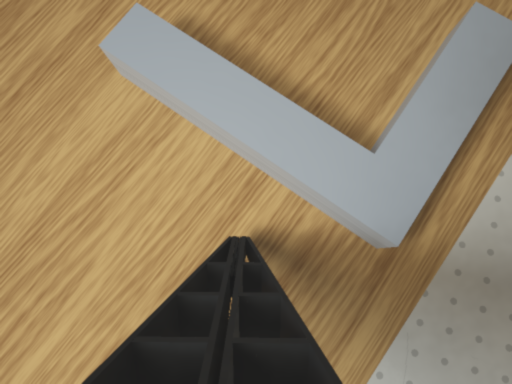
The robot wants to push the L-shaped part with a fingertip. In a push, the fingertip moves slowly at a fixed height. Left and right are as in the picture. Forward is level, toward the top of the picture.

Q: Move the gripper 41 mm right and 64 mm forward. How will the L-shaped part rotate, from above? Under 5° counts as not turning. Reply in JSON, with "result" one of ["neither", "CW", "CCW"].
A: {"result": "neither"}
